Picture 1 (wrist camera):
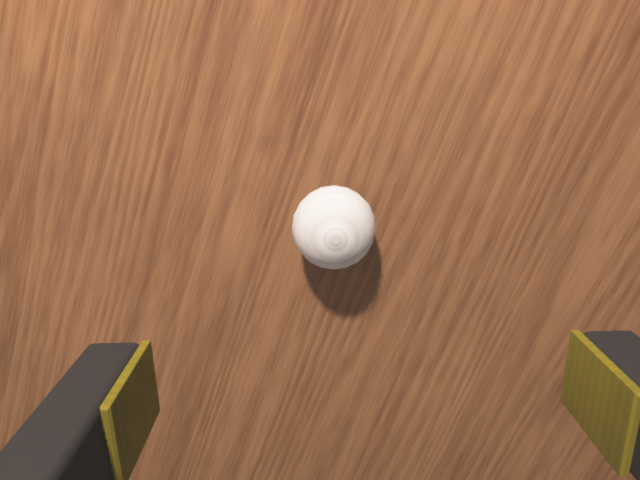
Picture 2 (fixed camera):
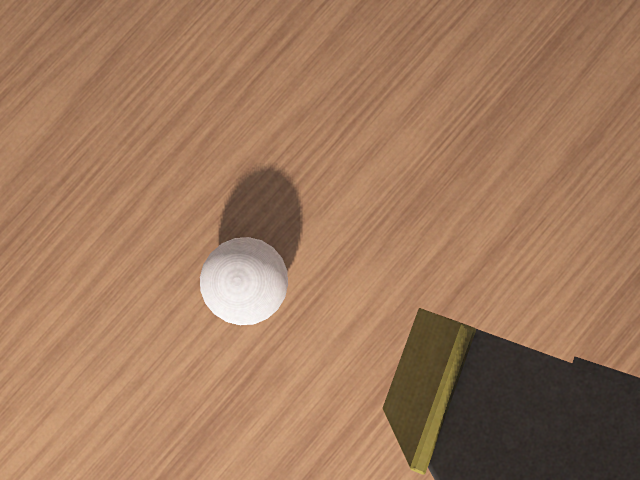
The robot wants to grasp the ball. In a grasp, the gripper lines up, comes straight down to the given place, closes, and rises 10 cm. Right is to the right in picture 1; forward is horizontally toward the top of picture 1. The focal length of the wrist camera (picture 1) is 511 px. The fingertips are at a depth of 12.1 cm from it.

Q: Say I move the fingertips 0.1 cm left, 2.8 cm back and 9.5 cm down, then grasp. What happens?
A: The fingers miss it, and close on air.

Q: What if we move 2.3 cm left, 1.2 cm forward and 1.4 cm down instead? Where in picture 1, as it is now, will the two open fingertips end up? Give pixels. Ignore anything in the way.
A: [76, 304] and [455, 295]

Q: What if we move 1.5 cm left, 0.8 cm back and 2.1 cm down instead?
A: [127, 361] and [473, 352]
